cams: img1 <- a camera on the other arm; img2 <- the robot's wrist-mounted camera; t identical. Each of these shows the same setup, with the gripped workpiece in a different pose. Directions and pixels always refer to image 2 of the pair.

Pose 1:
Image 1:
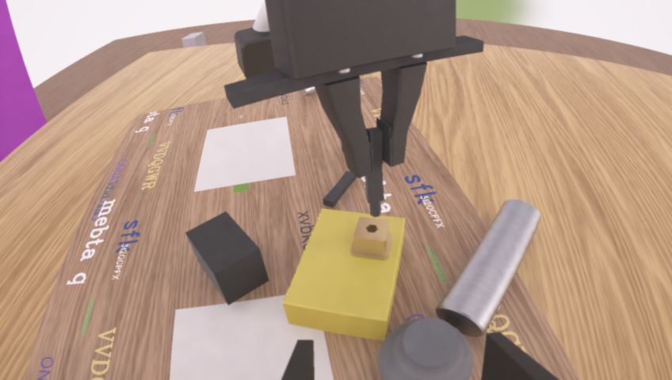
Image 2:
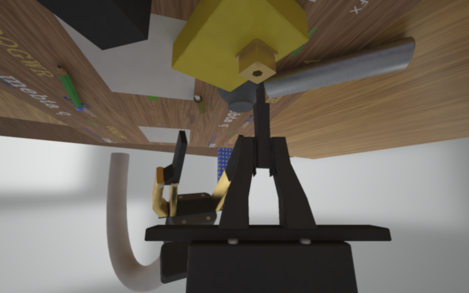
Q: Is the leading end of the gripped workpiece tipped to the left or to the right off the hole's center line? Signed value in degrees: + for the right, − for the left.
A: 0
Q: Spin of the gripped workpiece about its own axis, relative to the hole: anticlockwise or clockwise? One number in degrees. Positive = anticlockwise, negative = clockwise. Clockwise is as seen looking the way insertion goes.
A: 24
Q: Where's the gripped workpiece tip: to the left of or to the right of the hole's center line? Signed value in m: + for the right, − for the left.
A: 0.0015

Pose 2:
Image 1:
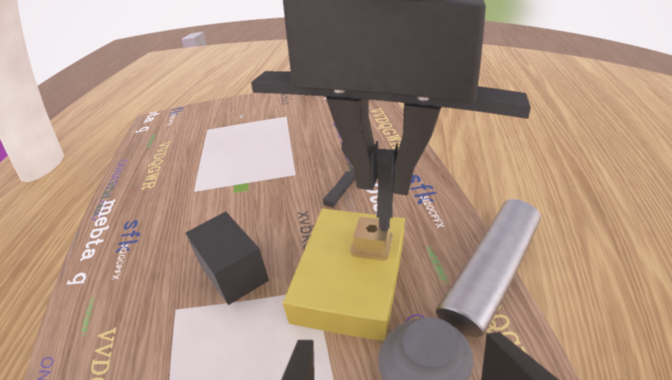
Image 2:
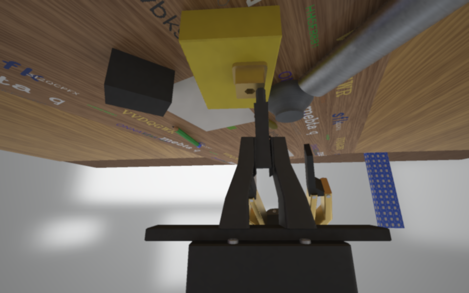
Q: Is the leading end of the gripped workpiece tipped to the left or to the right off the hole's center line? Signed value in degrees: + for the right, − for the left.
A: 0
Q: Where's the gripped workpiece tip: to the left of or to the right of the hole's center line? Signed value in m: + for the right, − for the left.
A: 0.0067

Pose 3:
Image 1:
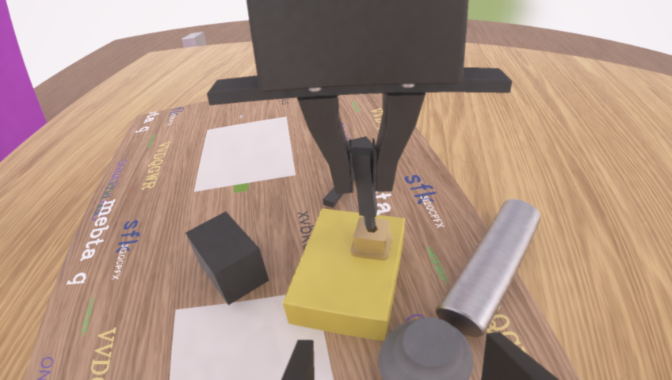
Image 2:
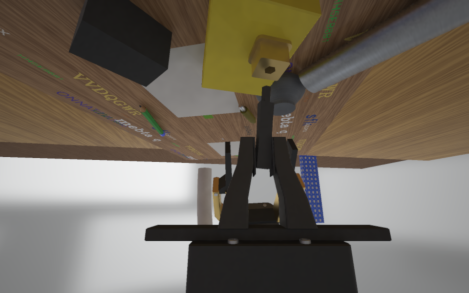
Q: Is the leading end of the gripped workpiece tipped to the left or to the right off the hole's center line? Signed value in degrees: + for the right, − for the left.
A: 6
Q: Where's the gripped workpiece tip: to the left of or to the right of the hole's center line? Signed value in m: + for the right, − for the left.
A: -0.0026
